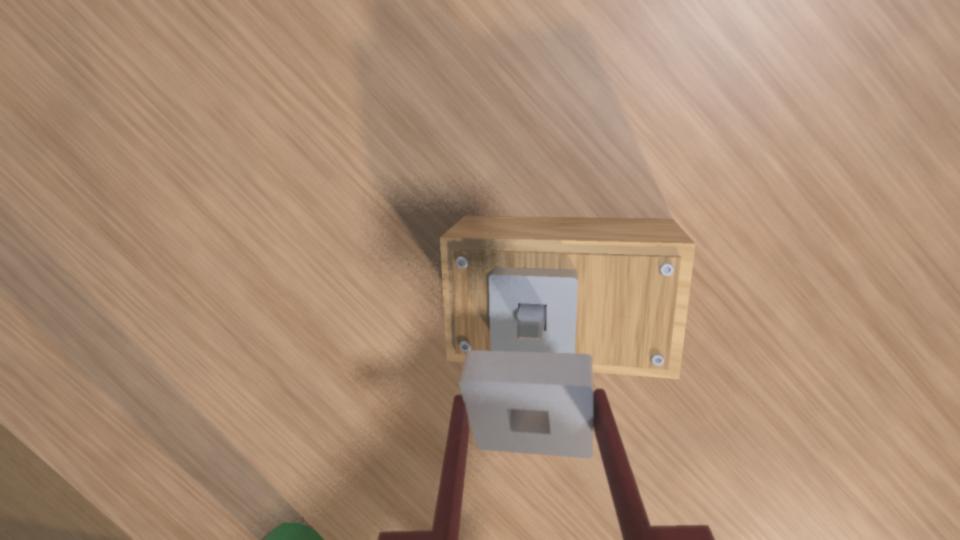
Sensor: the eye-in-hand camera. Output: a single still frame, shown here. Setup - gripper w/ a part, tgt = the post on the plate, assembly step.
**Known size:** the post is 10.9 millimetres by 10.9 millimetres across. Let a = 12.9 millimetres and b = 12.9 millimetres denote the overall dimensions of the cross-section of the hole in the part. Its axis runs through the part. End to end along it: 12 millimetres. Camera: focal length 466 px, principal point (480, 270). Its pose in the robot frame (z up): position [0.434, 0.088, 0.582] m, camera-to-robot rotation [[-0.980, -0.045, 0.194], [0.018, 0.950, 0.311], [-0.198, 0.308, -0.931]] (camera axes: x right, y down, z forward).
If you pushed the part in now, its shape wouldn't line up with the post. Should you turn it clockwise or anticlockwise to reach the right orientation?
Turn it clockwise.

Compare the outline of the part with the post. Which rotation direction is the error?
Counterclockwise

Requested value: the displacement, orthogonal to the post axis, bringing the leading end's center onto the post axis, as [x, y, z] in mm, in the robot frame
[5.5, -0.4, 0.0]

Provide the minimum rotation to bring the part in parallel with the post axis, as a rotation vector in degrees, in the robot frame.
[22, 1, 0]

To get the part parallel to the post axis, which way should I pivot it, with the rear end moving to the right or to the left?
Left

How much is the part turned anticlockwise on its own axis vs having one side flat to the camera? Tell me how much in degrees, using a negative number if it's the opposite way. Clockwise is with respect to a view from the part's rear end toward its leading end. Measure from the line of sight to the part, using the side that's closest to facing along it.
8

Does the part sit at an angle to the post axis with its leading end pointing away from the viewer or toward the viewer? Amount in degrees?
22° toward

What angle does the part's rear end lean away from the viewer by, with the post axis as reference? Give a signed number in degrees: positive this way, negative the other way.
22
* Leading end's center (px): (532, 389)
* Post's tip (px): (529, 329)
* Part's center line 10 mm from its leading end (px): (529, 416)
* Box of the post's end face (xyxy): [520, 320, 538, 338]
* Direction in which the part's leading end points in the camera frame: [0.17, -0.64, 0.75]
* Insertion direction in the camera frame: [0.20, -0.31, 0.93]
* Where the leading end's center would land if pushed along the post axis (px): (542, 331)
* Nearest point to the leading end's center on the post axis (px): (515, 387)
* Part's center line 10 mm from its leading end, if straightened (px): (529, 407)
